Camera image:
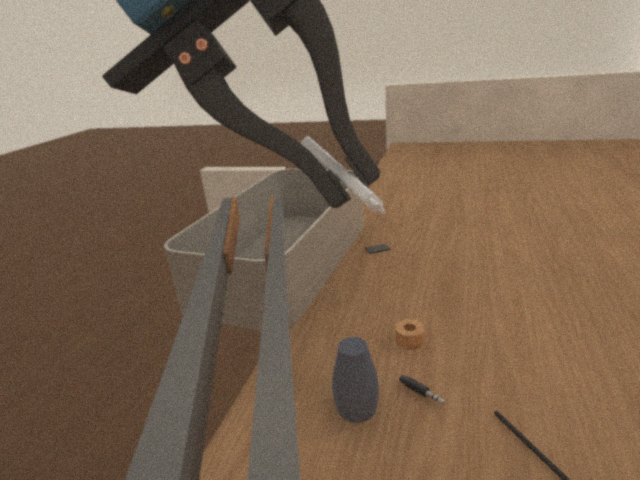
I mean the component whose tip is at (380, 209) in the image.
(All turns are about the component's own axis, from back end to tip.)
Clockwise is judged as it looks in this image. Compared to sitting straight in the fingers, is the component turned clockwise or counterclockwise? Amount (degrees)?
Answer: Counterclockwise, 7°
